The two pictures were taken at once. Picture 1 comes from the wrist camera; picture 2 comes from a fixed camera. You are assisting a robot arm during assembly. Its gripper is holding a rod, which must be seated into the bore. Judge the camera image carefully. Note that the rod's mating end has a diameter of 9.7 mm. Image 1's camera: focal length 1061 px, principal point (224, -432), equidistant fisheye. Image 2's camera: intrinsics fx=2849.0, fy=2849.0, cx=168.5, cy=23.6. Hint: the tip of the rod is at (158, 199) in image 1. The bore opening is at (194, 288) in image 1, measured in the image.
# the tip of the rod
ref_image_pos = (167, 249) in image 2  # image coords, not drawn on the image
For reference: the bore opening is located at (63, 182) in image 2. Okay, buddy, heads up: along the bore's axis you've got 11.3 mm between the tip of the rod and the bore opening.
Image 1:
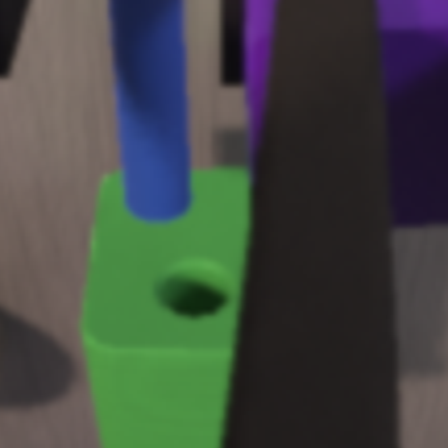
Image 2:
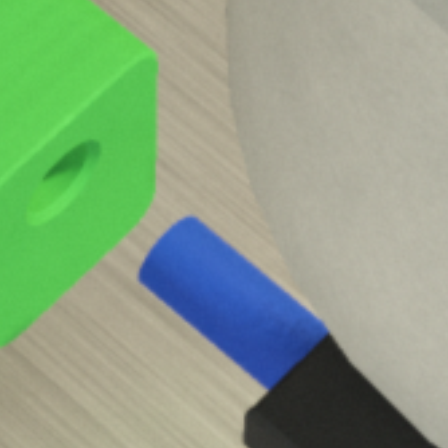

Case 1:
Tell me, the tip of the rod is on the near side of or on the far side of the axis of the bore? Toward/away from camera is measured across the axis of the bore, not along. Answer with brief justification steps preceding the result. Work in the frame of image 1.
Image 1: tip at (158, 199), bore at (194, 288)
Image 2: tip at (167, 249), bore at (63, 182)
Let g be the gap along the axis, d the offset away from image 1's camera, and s the offset to the right in image 1
s ≈ -4.4 mm
In image 1 it looks 13.7 mm out along the axis: 0.63 g + 0.78 d + 0.02 s = 13.7
In image 2 it looks 13.9 mm out along the axis: 0.94 g + 0.34 d - 0.1 s = 13.9
Solving: g = 11.2 mm, d = 8.6 mm
So: Far side
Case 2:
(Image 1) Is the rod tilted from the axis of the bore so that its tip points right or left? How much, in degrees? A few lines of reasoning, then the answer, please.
Tip at (158, 199)
30 mm back along its center line: (148, 43)
If it were straight, that would be at (148, 43)
The difference has a component of 0.0 px left
At about 7.71 px/mm, that's 0.0 / 7.71 = 0.0 mm
Its back end leans asin(0.0 / 30) = 0° that way
So: 0°
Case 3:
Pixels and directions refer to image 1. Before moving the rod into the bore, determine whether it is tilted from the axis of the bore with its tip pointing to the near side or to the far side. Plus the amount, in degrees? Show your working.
Tip at (158, 199)
30 mm back along its center line: (148, 43)
If it were straight, that would be at (148, 43)
The difference has a component of 0.0 px to the far side
At about 4.55 px/mm, that's 0.0 / 4.55 = 0.0 mm
Its back end leans asin(0.0 / 30) = 0° that way
So: 0°
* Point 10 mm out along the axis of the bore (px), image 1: (192, 245)
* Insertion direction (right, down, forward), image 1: [0.01, 0.98, 0.21]
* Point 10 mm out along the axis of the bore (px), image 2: (128, 237)
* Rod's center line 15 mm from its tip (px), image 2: (266, 331)
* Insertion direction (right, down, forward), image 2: [-0.73, -0.58, 0.36]
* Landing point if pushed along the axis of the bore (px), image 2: (95, 189)
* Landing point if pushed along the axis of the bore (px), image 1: (161, 248)
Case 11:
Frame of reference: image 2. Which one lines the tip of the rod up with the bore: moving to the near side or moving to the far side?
Near side
